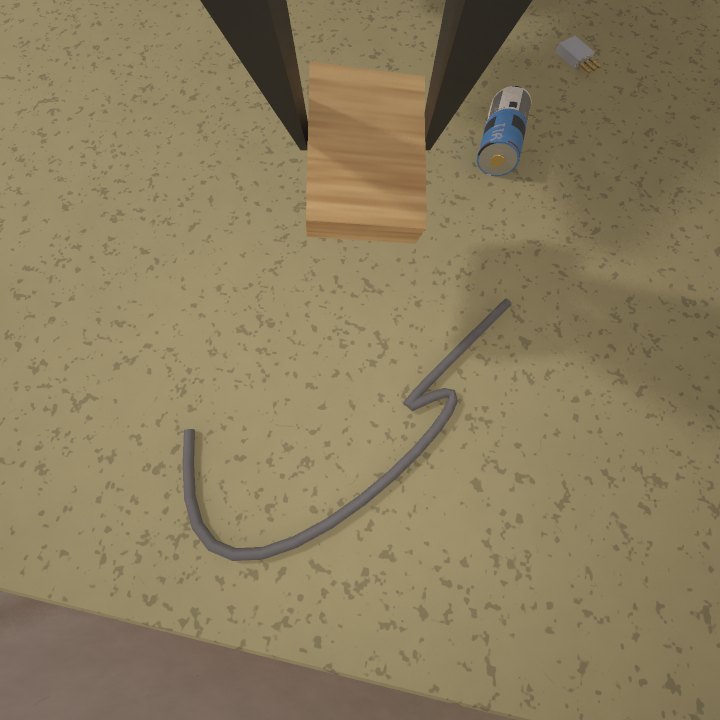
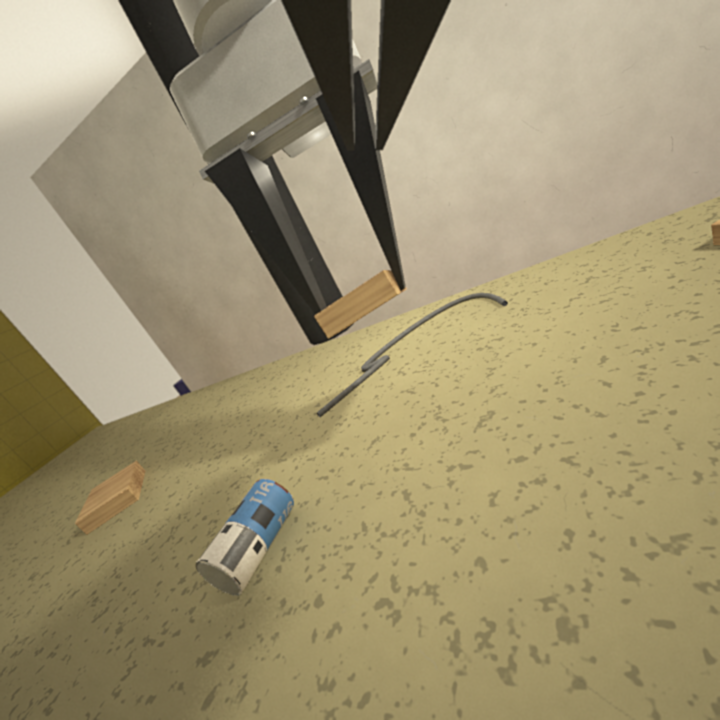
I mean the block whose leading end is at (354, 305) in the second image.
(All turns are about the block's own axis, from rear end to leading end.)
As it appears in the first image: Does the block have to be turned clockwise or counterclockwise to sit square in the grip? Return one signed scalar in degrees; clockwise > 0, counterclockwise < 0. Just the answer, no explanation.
-8
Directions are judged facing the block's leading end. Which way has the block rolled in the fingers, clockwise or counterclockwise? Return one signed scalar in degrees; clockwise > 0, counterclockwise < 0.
-8
